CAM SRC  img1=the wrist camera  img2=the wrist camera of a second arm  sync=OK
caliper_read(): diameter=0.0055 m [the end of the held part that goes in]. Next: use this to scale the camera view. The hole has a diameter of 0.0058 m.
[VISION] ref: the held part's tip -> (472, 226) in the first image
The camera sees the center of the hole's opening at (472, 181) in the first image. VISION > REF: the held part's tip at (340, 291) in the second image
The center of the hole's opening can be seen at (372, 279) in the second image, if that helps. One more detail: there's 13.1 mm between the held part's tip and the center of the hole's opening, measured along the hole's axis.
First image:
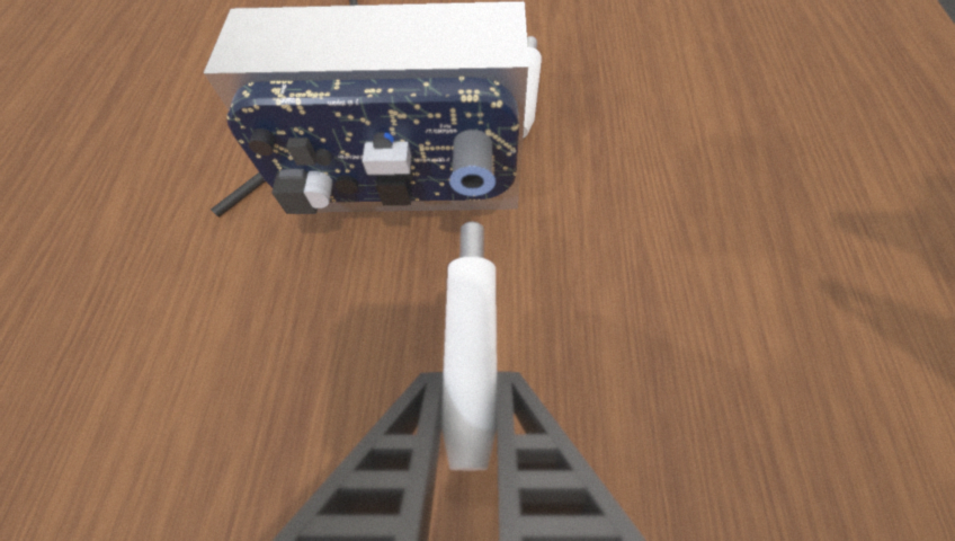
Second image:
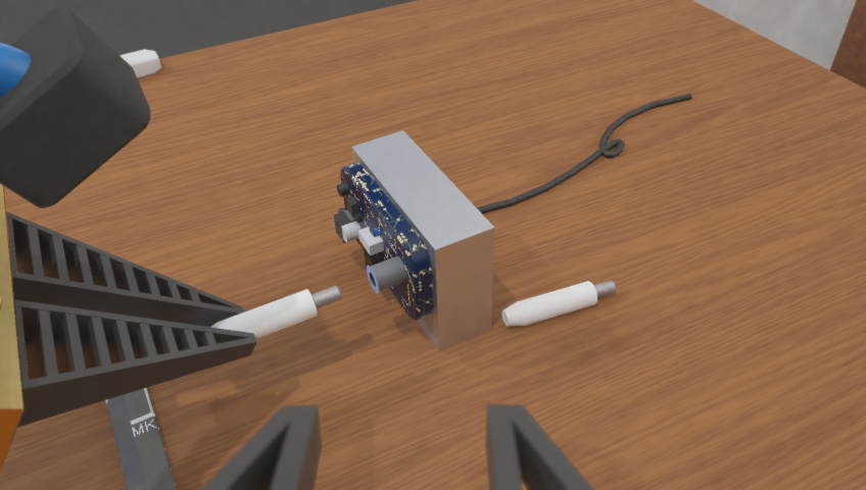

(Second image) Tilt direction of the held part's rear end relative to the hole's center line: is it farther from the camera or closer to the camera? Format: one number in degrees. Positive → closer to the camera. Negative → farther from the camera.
0
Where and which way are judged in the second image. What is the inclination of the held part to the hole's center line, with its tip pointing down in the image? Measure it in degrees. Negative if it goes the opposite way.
0
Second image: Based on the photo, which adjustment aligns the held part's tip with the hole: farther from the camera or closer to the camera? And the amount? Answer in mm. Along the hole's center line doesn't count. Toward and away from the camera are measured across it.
farther, 0.2 mm
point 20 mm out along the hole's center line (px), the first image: (471, 252)
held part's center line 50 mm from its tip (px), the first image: (468, 463)
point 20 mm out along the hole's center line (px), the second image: (322, 298)
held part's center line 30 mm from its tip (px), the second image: (261, 321)
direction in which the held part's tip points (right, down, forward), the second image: [0.89, -0.33, 0.32]
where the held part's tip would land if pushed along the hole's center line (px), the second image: (372, 279)
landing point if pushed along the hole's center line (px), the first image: (472, 181)
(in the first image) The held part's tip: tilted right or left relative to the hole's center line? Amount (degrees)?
0°
